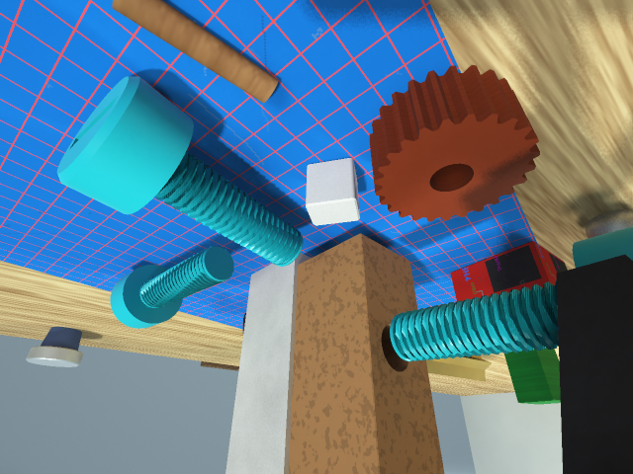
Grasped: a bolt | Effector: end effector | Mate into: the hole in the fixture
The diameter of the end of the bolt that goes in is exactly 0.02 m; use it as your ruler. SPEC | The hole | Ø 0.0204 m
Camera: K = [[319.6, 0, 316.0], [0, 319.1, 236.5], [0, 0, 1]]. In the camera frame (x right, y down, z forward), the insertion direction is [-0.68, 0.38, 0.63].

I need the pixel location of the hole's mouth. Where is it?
(395, 347)
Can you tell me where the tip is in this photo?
(403, 336)
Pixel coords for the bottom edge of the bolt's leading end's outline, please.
(409, 359)
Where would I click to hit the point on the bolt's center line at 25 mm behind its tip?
(459, 328)
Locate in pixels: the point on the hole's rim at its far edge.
(407, 344)
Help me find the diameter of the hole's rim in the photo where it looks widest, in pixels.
49
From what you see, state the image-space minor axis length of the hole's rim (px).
25
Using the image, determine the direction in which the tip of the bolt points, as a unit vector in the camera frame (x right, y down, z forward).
[-0.63, 0.34, 0.70]
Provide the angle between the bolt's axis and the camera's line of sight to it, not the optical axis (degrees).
54
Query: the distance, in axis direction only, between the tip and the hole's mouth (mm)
8
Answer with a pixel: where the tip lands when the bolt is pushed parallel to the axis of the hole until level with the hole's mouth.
(388, 340)
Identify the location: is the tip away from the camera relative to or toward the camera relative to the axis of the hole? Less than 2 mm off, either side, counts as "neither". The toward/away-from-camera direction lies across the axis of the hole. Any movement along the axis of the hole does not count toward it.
toward
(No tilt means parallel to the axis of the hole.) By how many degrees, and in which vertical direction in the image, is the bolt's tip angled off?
3° up
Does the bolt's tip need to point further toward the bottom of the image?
Yes
